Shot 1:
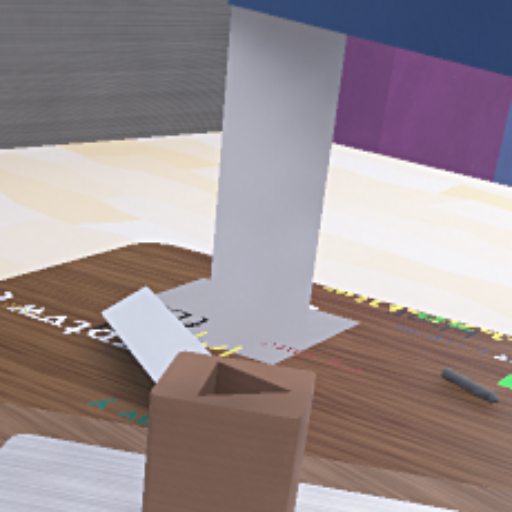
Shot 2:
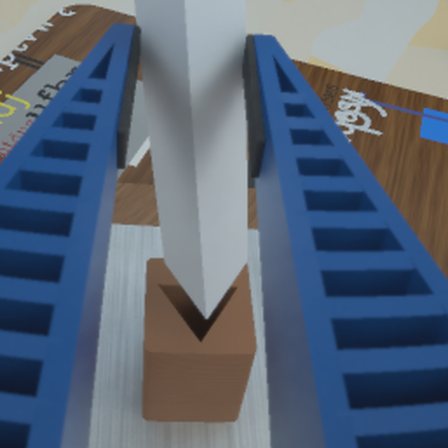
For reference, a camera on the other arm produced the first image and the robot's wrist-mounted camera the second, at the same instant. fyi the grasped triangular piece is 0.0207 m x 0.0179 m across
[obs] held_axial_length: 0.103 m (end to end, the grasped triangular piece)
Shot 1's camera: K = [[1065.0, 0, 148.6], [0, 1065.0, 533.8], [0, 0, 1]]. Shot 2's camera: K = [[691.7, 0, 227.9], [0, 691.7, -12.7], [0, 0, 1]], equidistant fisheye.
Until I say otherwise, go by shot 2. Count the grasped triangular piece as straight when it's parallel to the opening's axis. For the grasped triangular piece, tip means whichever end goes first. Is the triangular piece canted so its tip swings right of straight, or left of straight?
Right
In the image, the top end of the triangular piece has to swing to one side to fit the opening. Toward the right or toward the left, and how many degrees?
Toward the right, 7°
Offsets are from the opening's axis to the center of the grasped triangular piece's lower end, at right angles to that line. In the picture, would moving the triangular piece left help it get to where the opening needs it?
Yes
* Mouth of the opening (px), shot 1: [236, 382]
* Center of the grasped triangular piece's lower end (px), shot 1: [246, 330]
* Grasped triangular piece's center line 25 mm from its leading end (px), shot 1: [258, 210]
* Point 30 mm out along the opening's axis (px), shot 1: [253, 238]
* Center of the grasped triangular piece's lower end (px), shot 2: [206, 280]
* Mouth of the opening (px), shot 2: [199, 304]
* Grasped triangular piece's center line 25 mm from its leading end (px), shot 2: [201, 211]
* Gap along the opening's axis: 11.1 mm
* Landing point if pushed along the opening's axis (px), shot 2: [202, 306]
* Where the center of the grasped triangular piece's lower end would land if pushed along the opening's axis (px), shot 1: [240, 381]
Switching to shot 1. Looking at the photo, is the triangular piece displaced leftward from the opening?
No
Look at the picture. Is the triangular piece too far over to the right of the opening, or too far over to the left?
right
